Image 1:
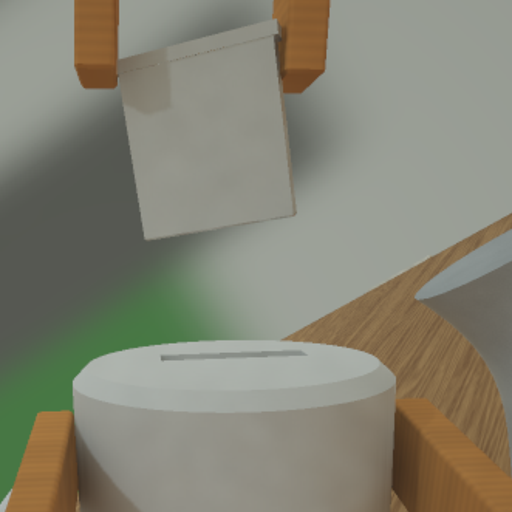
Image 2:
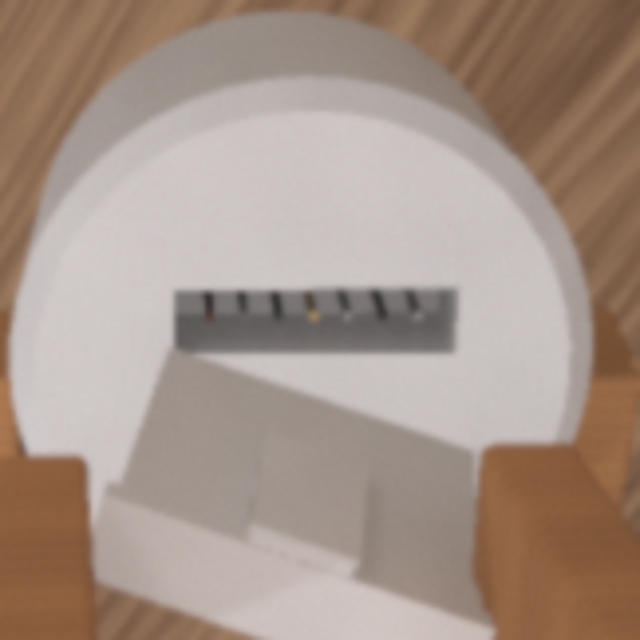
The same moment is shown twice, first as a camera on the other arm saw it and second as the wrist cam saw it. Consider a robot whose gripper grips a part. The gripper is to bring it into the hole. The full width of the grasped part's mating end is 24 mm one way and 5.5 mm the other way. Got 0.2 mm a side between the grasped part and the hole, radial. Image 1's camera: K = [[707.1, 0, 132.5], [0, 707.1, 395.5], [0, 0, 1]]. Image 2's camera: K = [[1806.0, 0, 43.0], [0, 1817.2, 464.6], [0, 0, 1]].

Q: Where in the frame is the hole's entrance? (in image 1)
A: [232, 355]

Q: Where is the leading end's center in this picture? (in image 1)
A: [220, 228]

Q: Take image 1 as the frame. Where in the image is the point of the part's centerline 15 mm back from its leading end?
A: [206, 131]

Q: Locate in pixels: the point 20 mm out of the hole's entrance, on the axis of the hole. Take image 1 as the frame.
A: [231, 234]

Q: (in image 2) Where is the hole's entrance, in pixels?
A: [314, 321]

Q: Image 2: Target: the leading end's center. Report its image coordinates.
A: [308, 428]

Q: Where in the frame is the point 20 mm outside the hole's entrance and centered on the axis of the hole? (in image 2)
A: [334, 406]

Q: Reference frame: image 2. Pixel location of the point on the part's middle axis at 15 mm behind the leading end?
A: [295, 513]

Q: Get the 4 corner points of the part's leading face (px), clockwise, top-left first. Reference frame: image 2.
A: [169, 345], [472, 448], [445, 510], [148, 408]

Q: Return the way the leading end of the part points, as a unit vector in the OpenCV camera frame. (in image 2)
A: [0.19, -0.41, 0.89]

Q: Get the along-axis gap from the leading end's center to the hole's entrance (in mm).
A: 21.1

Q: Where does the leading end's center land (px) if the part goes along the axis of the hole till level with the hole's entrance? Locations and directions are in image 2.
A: [291, 337]

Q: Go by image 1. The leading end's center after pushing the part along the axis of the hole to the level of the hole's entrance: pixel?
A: [221, 357]

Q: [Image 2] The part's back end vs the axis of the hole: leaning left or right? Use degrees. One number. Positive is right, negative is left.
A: -7

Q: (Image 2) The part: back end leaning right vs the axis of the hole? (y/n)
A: no

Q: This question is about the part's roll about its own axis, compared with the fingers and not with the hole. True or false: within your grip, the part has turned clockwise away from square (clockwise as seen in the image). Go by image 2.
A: True

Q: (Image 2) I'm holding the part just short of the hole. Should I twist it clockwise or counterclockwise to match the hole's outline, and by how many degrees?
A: Counterclockwise, 18 degrees.

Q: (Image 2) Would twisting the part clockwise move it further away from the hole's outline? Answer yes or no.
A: Yes

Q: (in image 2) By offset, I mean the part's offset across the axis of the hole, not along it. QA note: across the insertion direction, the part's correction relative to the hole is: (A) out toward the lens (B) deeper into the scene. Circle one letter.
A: A

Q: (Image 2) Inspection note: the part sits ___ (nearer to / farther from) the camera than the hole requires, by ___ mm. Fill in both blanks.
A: Farther from, 0.9 mm

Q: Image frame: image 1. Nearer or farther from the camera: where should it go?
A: farther

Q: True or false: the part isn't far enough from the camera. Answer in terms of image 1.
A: True

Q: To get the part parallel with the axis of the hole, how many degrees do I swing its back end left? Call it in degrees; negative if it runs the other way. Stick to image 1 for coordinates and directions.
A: -7
